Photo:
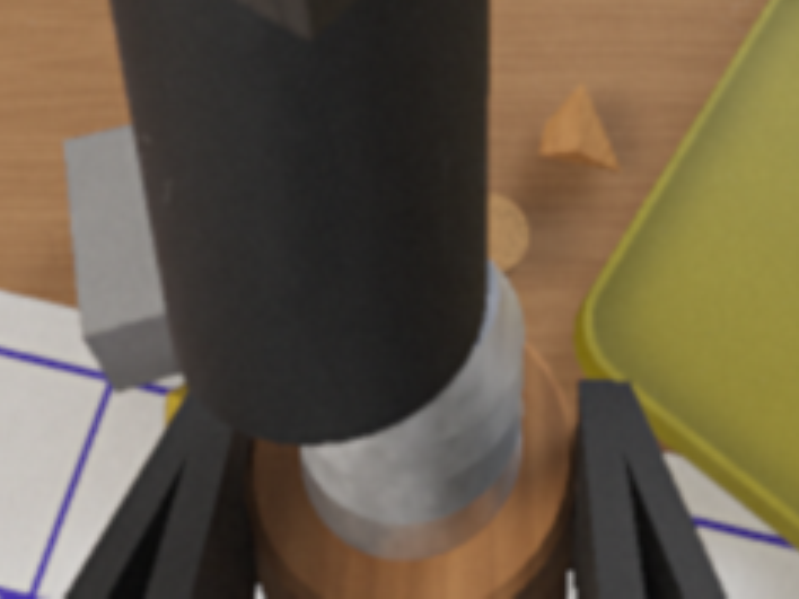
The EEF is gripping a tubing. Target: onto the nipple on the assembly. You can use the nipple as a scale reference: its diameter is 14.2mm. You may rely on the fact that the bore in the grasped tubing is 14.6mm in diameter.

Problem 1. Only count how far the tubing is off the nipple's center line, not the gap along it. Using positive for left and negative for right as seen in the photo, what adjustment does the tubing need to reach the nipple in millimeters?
-4 mm
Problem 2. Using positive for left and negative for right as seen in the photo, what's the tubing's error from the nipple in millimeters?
+4 mm
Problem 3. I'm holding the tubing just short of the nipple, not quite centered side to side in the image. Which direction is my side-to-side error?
Leftward.
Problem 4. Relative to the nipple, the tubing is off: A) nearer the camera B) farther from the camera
A
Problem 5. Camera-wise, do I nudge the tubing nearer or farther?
farther
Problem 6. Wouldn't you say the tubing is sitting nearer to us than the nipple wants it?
Yes
